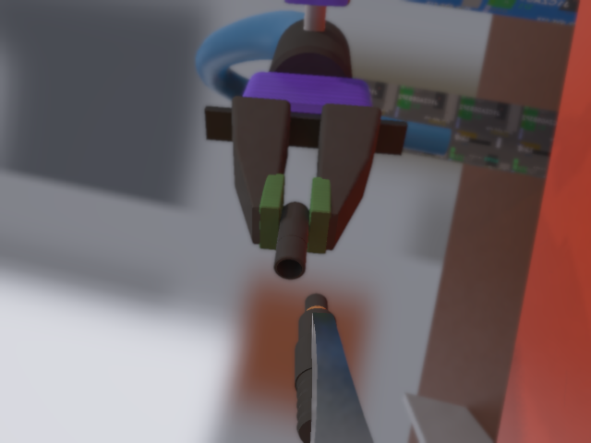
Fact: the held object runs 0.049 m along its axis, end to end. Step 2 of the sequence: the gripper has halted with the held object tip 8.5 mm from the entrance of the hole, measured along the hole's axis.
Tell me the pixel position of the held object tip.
(316, 301)
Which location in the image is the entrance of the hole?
(289, 268)
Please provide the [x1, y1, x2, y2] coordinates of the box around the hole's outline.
[276, 259, 302, 278]
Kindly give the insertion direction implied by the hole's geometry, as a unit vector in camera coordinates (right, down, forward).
[0.06, -0.59, 0.80]
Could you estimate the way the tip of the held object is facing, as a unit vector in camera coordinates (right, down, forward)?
[0.00, -0.50, 0.87]
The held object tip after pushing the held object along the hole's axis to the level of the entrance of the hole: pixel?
(316, 283)
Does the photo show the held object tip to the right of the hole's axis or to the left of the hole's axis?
Right
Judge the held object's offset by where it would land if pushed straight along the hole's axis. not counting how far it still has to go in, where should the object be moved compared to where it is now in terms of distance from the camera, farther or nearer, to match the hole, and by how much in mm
nearer, 5.9 mm
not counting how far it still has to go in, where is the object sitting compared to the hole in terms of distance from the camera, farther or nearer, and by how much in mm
farther, 5.9 mm
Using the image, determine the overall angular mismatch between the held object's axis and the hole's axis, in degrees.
8°
